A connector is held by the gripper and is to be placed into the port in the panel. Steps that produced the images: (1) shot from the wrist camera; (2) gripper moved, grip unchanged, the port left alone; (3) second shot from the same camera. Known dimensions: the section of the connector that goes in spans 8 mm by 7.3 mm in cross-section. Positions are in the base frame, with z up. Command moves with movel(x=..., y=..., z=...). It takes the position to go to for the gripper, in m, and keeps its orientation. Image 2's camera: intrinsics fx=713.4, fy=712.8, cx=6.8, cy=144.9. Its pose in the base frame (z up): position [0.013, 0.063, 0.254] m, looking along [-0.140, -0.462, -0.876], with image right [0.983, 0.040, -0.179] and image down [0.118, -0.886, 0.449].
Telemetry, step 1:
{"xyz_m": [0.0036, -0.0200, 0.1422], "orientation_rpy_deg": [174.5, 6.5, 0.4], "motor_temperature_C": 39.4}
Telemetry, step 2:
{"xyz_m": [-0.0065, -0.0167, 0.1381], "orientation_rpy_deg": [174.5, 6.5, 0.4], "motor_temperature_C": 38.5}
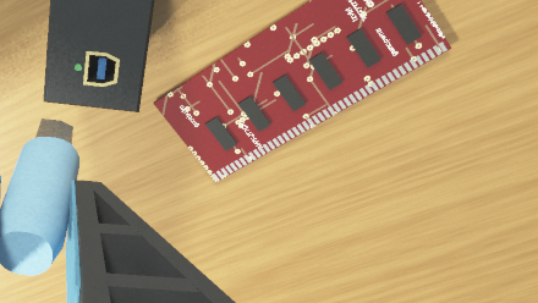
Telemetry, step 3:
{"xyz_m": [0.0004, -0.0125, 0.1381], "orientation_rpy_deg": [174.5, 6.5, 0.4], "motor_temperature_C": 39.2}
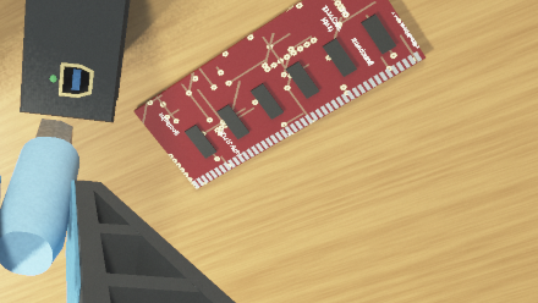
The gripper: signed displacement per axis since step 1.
[-0.0032, 0.0075, -0.0041]
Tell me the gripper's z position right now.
0.1381 m
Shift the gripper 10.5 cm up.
movel(x=0.0004, y=-0.0125, z=0.2431)
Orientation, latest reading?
[174.5, 6.5, 0.4]
